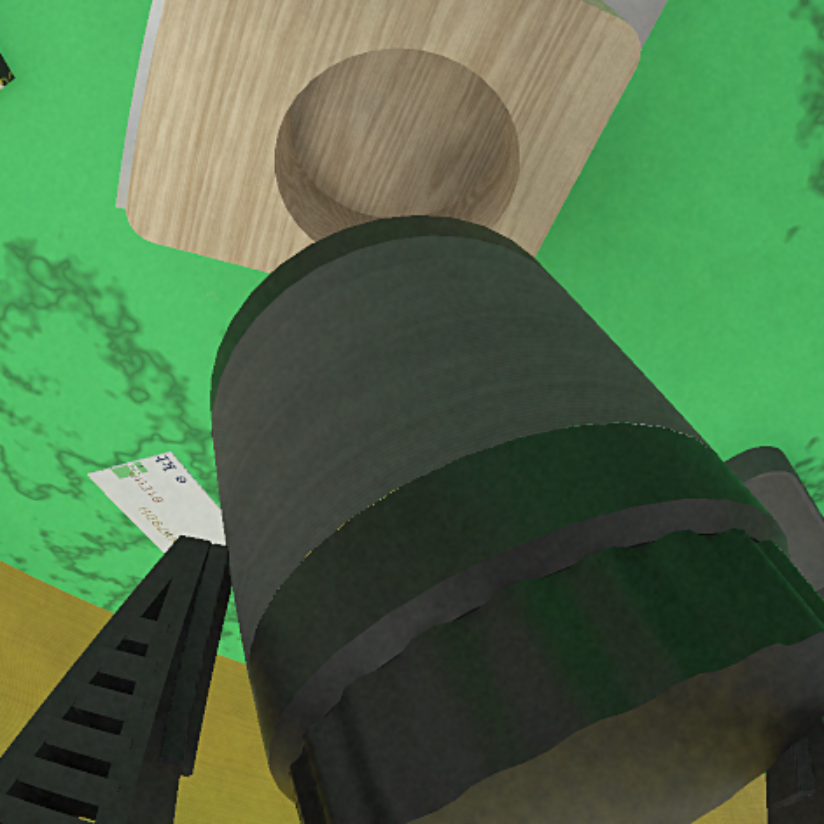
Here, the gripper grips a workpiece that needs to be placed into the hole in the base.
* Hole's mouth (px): (397, 166)
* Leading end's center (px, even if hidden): (395, 383)
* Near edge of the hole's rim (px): (400, 48)
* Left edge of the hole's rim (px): (274, 167)
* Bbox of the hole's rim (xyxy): [275, 48, 519, 269]
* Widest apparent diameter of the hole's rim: 245 px
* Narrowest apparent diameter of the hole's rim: 220 px
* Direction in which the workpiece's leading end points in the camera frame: [-0.38, -0.53, 0.75]
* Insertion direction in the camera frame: [-0.13, -0.64, 0.75]
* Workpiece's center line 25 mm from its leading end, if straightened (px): (398, 511)
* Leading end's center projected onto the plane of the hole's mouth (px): (397, 166)

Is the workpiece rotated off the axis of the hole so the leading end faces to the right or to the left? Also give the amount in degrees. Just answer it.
15° left

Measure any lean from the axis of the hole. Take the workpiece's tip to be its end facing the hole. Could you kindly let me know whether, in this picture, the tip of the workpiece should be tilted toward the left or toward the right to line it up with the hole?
The tip should be tilted toward the right.

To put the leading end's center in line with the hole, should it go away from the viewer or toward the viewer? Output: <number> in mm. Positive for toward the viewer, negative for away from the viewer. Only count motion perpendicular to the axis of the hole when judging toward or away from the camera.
0.0

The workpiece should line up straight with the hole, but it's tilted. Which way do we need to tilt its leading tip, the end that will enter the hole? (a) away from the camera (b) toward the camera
b

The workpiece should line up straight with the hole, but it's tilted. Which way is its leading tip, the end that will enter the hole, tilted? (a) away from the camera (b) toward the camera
a
